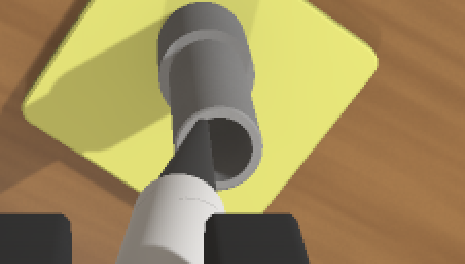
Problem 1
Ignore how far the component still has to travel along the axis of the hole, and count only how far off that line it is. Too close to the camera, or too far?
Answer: Too close.
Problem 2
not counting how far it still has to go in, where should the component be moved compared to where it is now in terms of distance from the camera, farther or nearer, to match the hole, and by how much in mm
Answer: farther, 7.3 mm
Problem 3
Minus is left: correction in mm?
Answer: 2.1 mm
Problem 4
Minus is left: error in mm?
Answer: -2.1 mm
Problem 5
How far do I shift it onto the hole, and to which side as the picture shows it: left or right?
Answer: 2.1 mm to the right
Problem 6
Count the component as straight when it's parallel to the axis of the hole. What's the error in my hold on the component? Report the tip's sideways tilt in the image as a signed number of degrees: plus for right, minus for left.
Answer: 6°
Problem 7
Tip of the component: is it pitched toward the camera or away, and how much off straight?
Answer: Away, 3°
